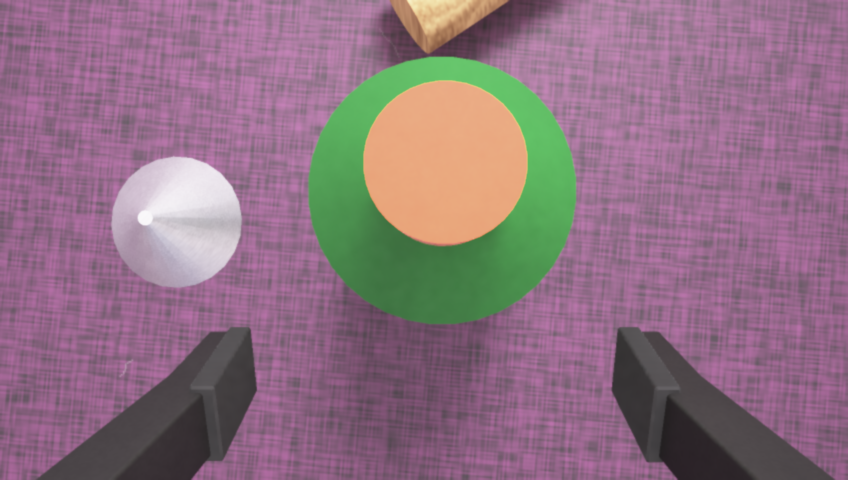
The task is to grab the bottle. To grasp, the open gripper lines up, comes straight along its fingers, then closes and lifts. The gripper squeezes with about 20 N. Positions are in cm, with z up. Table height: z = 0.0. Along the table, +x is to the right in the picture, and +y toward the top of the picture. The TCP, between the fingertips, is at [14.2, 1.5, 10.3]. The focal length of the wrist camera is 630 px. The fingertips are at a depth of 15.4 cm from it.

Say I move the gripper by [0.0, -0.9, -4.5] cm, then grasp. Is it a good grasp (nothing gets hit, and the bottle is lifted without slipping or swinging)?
No.

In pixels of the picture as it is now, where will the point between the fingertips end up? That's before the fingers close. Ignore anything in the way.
[434, 366]

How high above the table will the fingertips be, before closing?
5.9 cm

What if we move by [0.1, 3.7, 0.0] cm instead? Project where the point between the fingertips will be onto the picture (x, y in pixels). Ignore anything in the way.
[437, 208]

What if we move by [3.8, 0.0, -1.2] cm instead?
[576, 352]
